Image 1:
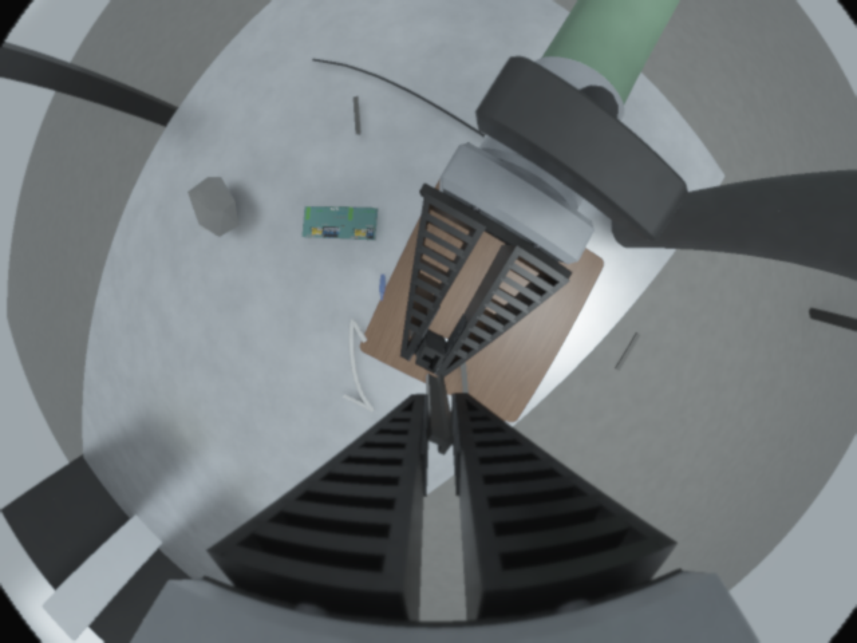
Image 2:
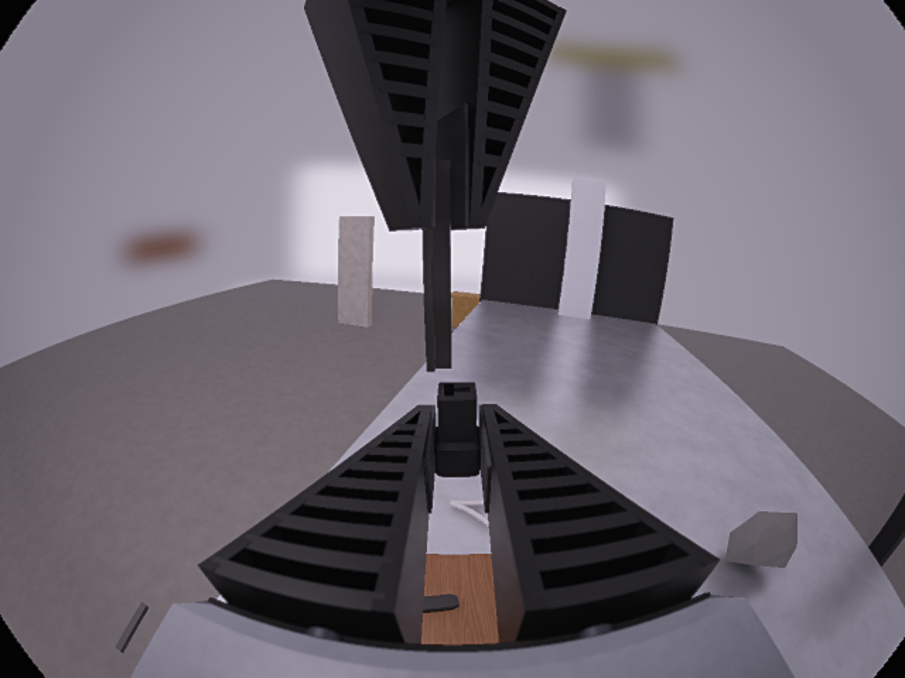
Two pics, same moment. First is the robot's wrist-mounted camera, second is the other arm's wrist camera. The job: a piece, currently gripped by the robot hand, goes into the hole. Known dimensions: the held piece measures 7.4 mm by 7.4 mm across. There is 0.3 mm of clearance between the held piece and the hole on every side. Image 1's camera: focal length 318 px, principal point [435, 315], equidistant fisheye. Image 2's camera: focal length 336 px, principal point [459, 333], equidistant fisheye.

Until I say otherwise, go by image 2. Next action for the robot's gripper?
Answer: Tilt the piece's tail end 4° away from the camera, pivoting on its leading end. Shift the piece 0.50 cm right and 0.60 cm toward the camera. Then guide it straight in.
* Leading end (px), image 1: [433, 378]
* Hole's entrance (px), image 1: [429, 360]
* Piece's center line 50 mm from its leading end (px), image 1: [438, 427]
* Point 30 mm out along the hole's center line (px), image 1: [429, 385]
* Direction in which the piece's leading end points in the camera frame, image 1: [-0.04, -0.15, 0.99]
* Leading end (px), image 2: [439, 366]
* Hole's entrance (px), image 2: [457, 389]
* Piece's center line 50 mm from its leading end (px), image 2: [436, 196]
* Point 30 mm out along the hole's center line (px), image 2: [456, 288]
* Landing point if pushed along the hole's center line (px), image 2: [440, 381]
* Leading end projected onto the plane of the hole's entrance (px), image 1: [433, 374]

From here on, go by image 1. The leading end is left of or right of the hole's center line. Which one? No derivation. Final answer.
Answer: Right
